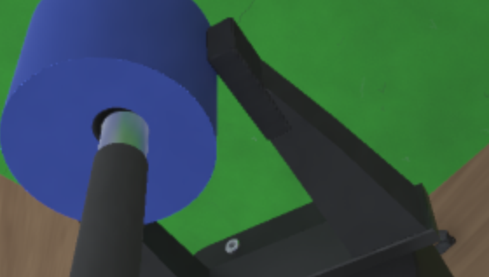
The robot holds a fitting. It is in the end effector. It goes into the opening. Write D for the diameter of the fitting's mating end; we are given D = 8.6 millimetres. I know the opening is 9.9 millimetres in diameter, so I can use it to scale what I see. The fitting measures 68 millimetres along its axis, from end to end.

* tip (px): (125, 129)
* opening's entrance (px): (119, 129)
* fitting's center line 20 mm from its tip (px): (115, 201)
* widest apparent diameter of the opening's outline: 49 px
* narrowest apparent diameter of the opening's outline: 38 px
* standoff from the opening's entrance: 11 mm
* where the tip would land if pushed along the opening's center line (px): (130, 94)
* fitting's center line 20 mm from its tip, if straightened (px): (116, 203)
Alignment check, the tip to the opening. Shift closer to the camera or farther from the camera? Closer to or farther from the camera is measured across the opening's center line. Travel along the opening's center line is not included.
farther
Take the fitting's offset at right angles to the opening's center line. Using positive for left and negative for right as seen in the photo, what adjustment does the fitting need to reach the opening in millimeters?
+1 mm
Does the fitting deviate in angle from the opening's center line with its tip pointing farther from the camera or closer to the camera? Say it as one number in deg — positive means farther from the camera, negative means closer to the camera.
1
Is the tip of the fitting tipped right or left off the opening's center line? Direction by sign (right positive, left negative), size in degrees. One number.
0
